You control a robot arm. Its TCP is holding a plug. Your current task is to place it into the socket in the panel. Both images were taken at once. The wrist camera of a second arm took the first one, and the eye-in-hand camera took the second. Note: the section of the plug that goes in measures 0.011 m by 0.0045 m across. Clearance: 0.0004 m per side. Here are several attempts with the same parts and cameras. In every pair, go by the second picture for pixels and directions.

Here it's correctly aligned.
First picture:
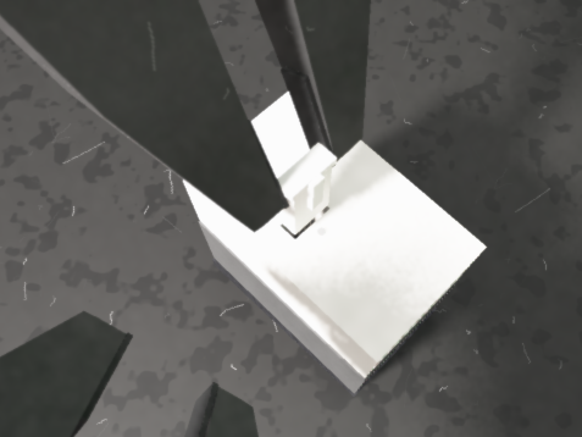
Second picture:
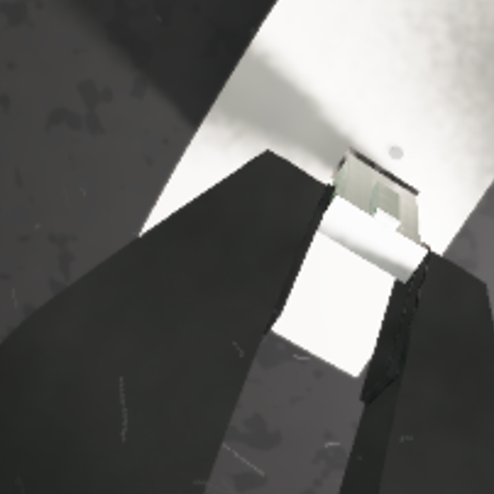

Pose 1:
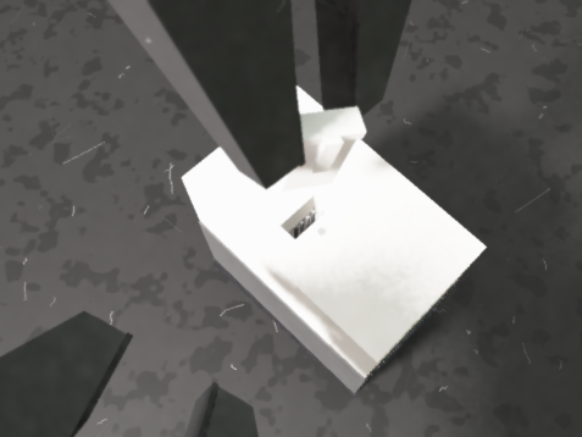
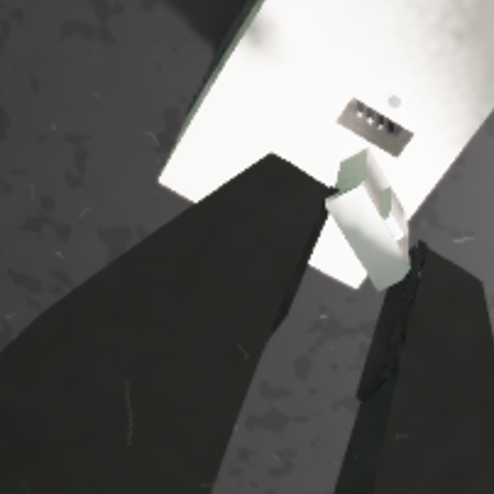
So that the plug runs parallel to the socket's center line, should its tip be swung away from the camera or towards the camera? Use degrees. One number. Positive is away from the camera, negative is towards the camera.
-12

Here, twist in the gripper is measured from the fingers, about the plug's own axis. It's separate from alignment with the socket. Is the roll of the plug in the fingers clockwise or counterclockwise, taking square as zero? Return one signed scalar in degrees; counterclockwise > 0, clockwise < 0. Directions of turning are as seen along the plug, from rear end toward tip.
-28

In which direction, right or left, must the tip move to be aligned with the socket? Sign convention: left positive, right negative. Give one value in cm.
0.0

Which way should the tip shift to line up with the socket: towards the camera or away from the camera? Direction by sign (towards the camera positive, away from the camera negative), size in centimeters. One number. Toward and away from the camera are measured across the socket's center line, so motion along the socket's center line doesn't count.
0.0
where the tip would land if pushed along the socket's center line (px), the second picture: (374, 130)
